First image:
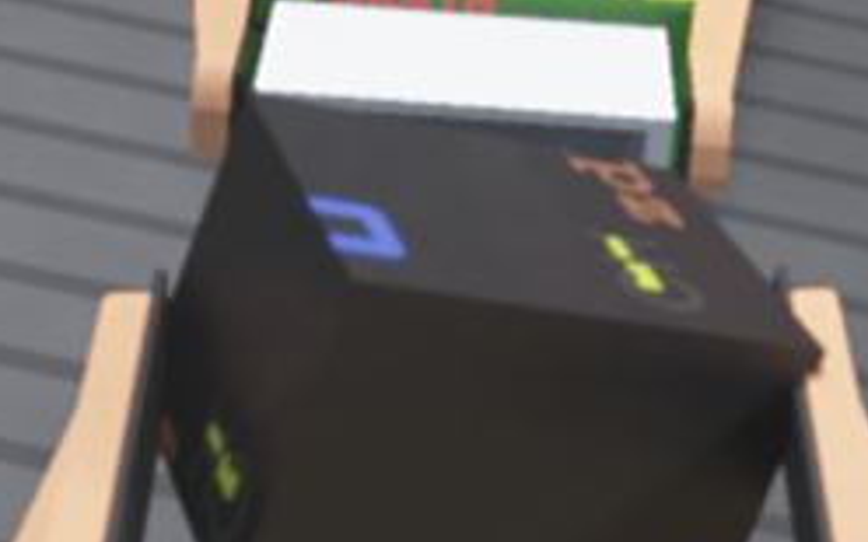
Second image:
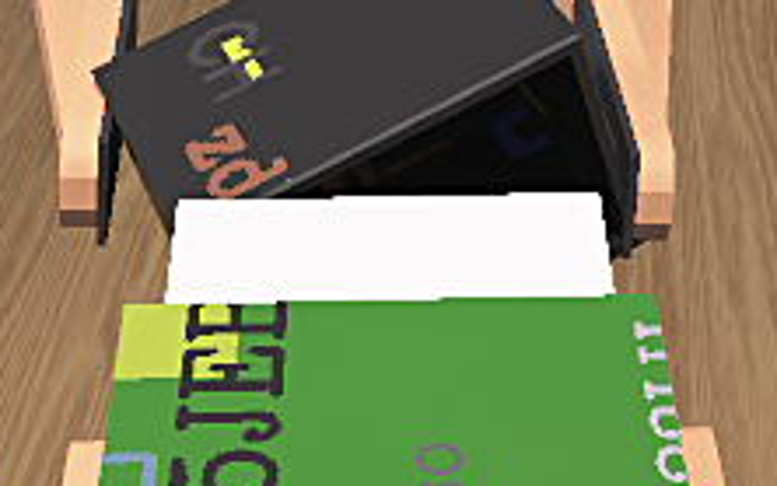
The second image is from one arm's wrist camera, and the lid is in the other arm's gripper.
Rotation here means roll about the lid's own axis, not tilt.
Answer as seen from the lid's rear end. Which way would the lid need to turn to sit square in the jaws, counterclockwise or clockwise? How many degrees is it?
21 deg counterclockwise
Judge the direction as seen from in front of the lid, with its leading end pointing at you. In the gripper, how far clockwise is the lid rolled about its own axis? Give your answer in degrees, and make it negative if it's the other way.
-21
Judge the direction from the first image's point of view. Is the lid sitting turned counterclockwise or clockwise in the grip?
clockwise
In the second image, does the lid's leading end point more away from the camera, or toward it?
toward
